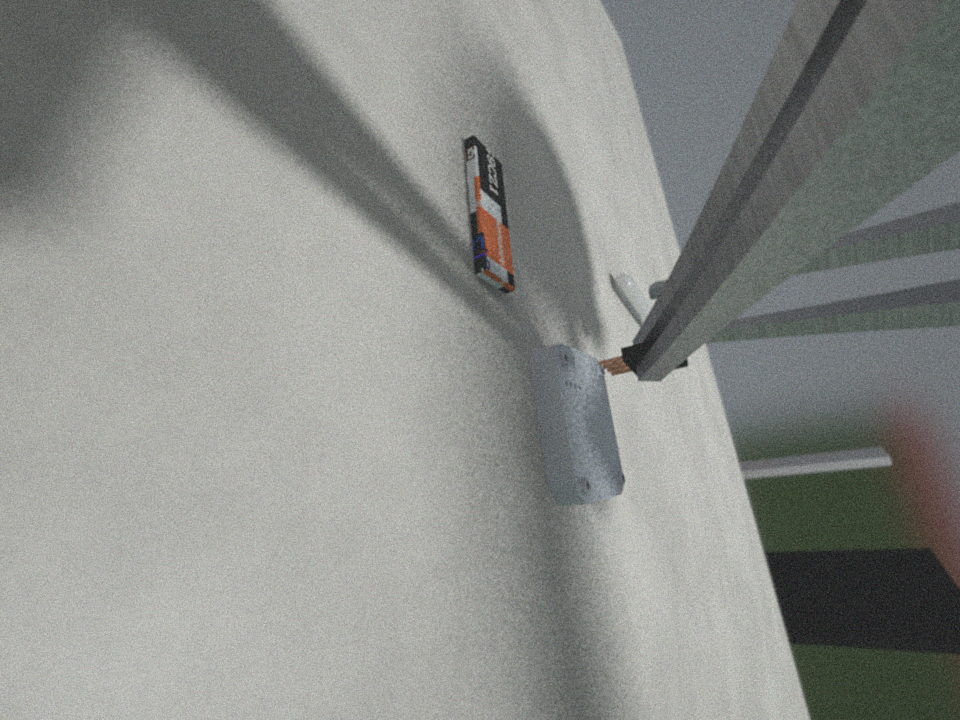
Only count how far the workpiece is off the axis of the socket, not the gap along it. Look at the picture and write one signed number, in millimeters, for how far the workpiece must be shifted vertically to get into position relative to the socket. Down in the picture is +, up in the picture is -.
+3.0 mm

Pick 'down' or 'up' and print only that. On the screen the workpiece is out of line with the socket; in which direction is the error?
up

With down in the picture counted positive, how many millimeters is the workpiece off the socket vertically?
-3.0 mm
